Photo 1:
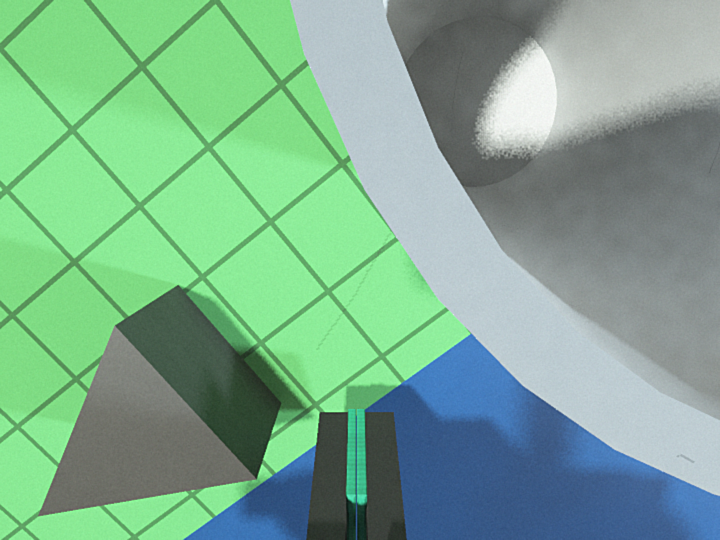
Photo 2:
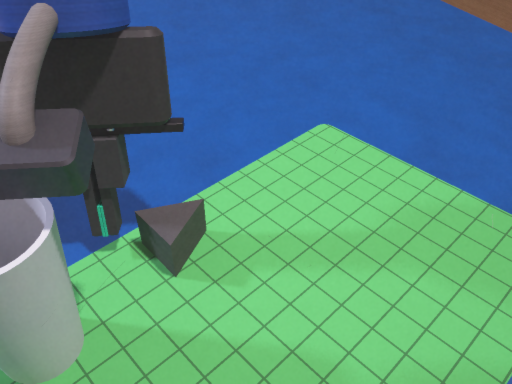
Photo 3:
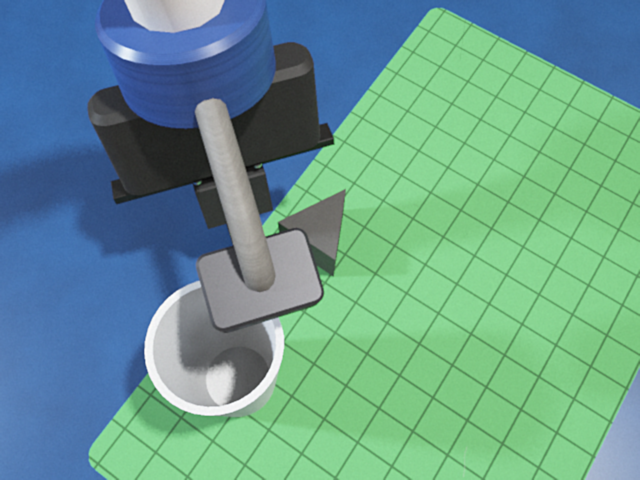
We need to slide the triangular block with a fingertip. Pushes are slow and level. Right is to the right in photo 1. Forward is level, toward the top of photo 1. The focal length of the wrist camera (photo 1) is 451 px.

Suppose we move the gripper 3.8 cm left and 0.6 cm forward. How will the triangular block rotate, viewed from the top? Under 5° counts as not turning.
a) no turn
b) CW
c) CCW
b
